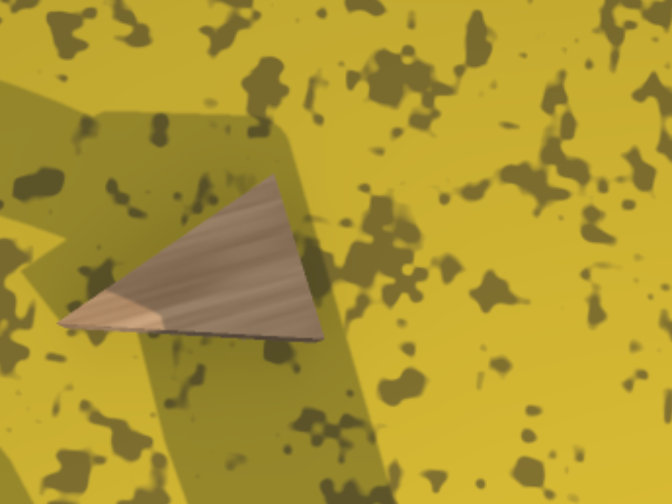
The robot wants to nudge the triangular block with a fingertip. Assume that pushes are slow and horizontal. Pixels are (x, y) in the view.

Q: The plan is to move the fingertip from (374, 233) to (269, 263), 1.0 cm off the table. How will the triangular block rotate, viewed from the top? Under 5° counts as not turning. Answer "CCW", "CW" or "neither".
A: neither

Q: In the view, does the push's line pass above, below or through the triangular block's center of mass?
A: Through it

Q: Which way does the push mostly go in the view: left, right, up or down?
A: left
